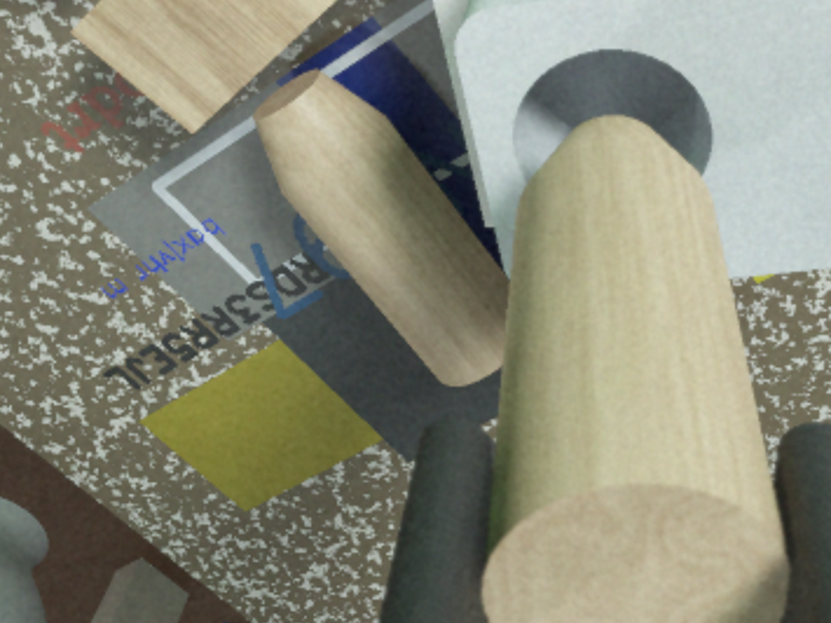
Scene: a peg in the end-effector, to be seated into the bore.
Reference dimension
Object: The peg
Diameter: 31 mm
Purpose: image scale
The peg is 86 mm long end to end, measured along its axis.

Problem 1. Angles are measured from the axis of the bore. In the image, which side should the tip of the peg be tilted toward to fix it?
Right
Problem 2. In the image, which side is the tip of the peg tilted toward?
Left
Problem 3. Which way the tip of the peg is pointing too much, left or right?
It points too much to the left.
